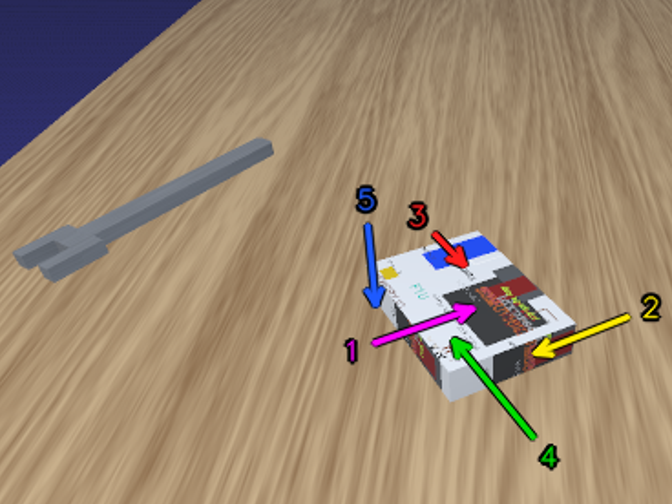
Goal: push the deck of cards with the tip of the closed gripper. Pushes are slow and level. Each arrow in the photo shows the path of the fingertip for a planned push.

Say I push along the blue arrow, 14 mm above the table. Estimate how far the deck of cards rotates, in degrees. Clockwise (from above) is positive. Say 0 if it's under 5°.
-28
